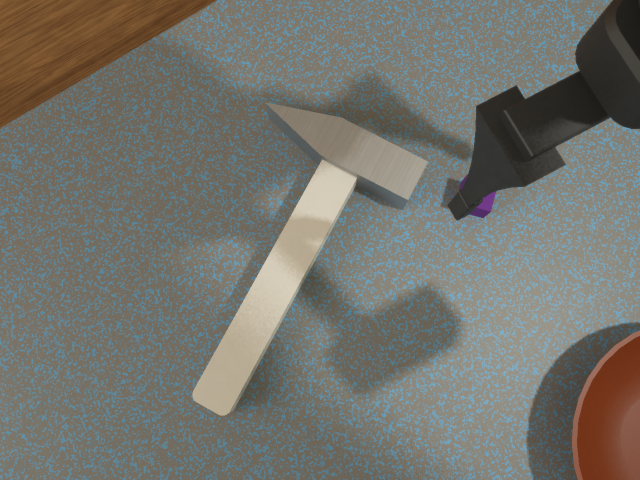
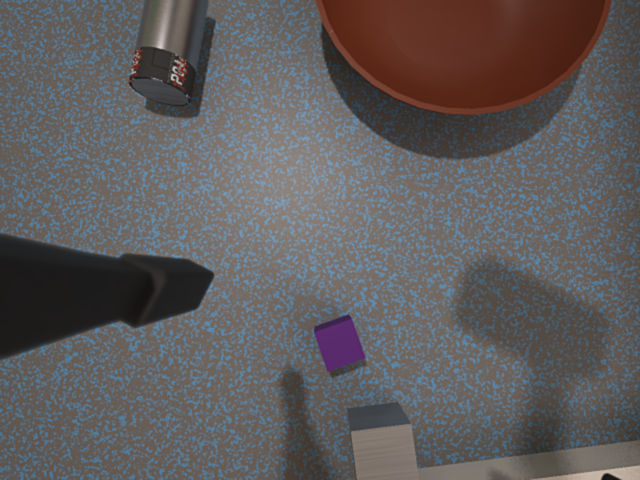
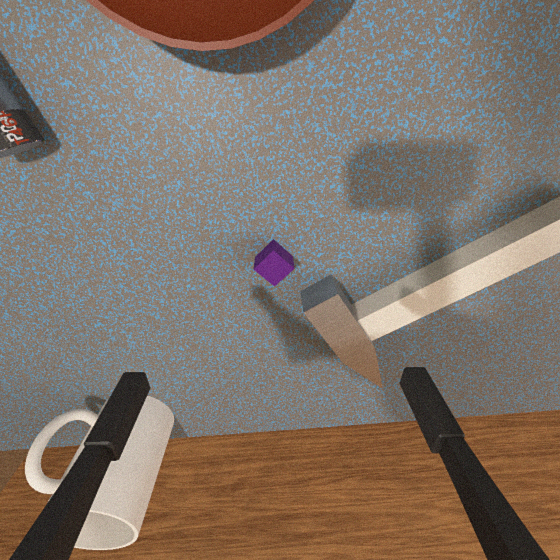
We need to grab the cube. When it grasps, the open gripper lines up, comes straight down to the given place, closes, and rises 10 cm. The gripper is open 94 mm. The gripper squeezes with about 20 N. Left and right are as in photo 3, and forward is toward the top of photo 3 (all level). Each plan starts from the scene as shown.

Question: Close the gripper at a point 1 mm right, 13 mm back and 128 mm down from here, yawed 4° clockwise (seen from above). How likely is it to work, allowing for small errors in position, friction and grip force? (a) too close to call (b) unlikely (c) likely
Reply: c

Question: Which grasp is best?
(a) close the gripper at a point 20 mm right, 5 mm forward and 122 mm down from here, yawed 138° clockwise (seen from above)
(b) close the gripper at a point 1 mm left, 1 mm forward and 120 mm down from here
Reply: (a)

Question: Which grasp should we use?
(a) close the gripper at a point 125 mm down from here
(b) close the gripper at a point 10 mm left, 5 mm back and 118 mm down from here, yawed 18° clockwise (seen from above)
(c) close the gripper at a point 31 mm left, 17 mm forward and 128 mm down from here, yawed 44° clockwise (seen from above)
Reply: (b)

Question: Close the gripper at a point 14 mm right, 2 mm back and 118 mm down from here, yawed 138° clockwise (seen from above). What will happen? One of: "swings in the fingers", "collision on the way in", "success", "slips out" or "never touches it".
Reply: success

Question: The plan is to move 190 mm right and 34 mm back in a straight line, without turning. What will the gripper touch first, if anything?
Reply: Nothing

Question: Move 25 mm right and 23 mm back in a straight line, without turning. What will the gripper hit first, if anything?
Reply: Nothing
